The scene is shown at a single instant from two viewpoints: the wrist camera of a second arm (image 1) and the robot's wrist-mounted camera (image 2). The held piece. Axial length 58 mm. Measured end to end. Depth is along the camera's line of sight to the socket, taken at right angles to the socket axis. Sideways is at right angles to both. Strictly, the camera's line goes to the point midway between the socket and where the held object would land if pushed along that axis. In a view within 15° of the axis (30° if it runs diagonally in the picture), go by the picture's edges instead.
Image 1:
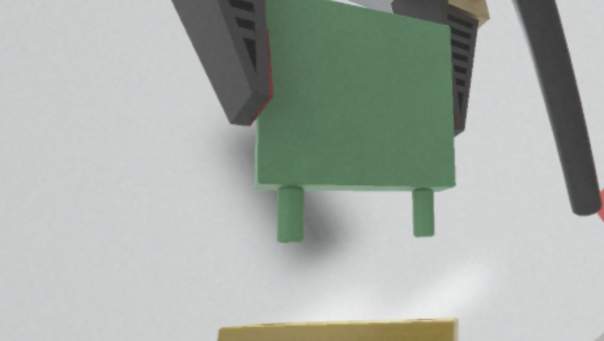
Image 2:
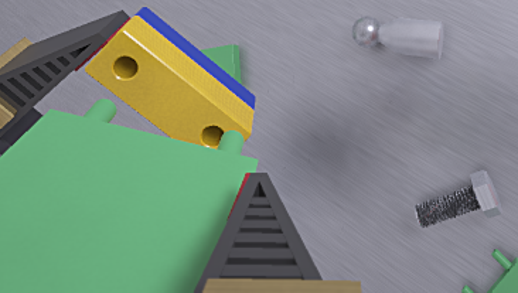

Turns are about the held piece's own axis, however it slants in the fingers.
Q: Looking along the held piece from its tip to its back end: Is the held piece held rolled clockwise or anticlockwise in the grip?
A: Anticlockwise
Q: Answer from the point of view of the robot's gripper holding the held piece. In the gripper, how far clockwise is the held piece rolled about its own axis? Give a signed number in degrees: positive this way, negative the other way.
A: +15
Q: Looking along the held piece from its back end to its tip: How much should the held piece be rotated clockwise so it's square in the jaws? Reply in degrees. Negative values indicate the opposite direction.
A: -15
